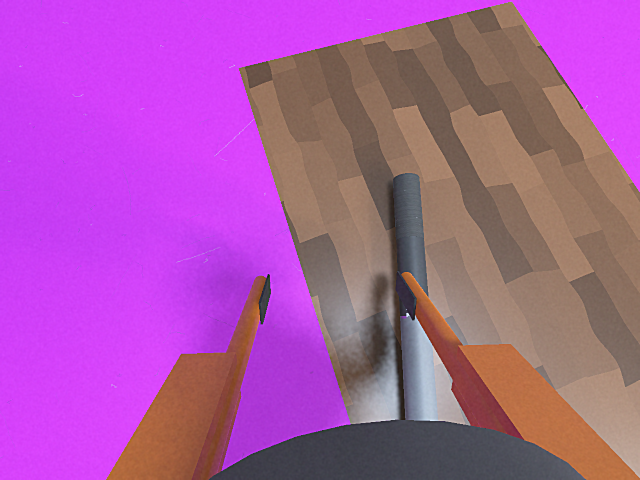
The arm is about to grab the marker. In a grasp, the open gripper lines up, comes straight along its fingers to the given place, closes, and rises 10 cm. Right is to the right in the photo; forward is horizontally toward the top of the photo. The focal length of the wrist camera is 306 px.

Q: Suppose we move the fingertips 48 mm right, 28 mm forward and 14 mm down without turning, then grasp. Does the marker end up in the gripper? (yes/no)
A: yes

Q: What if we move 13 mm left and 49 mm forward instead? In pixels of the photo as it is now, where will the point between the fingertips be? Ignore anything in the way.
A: (309, 194)

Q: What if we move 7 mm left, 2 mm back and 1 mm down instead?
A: (320, 286)
